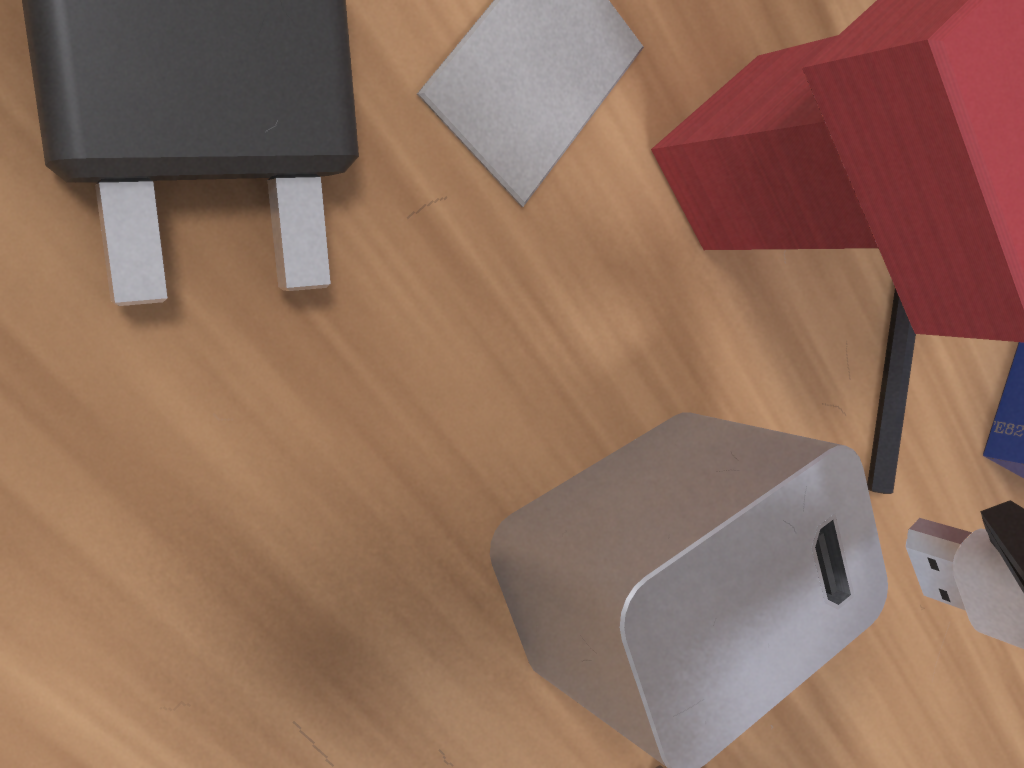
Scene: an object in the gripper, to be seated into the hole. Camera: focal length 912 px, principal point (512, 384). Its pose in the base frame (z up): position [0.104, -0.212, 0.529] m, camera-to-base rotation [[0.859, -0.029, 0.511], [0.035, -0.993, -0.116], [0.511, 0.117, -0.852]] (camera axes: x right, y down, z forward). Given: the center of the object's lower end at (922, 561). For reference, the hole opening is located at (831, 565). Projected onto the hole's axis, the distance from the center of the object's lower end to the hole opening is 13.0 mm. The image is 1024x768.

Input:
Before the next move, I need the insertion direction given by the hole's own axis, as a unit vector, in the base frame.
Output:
[0.00, 0.00, -1.00]
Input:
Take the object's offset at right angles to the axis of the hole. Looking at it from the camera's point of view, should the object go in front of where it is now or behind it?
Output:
front
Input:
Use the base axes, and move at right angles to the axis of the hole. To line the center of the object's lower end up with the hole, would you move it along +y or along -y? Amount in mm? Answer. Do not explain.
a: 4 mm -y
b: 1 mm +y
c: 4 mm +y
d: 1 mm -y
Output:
a
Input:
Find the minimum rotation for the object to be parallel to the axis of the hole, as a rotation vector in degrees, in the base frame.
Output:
[0, 1, 0]
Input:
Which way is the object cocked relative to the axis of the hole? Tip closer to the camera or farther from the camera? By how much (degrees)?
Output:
0°
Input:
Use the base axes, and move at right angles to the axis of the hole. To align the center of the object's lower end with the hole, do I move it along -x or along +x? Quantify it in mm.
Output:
-x, 4 mm
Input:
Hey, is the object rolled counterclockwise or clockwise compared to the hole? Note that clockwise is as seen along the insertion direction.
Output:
counterclockwise
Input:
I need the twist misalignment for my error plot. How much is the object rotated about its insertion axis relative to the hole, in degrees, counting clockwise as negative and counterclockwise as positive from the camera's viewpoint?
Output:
10°
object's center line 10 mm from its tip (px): (984, 582)
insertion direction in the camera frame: [-0.51, -0.12, 0.85]
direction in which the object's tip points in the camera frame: [-0.50, -0.12, 0.86]
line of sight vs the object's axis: 57°
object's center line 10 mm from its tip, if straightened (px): (985, 581)
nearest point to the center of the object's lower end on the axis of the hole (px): (902, 590)
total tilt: 1°
